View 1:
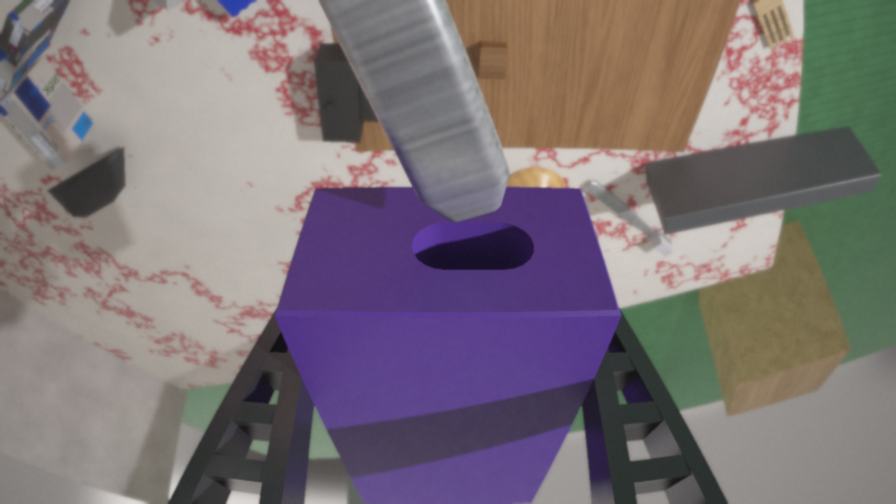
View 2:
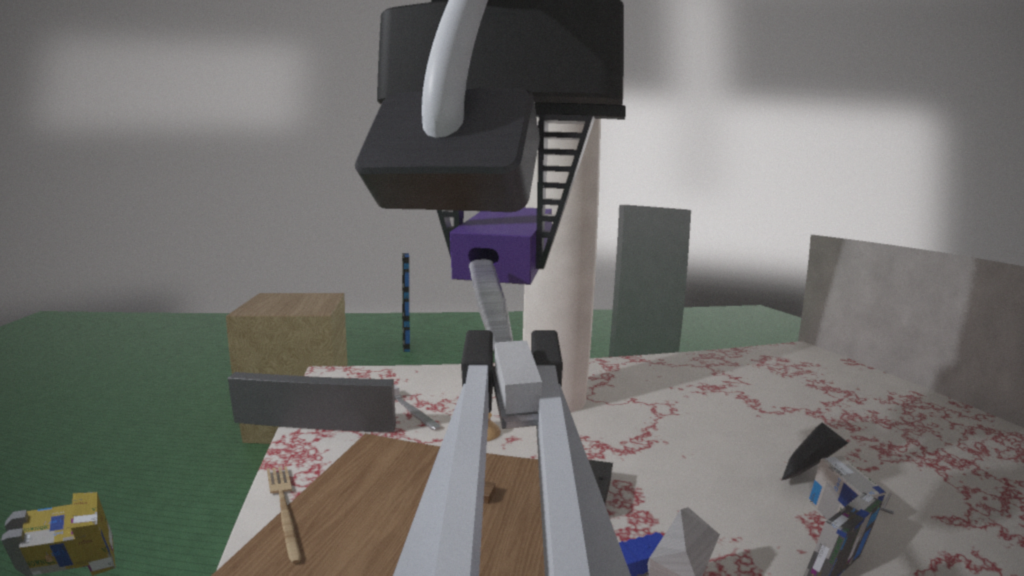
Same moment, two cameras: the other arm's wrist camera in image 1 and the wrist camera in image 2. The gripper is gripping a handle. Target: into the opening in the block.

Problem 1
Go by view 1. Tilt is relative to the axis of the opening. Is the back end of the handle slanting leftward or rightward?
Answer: It slants leftward.
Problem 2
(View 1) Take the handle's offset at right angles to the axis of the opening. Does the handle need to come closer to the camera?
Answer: Yes.
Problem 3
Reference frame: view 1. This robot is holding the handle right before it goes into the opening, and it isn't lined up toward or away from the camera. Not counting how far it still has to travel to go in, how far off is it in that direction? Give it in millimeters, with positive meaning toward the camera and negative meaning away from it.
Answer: -2 mm
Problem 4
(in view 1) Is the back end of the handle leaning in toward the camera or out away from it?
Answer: away
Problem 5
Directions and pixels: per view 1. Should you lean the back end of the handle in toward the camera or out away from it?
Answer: toward
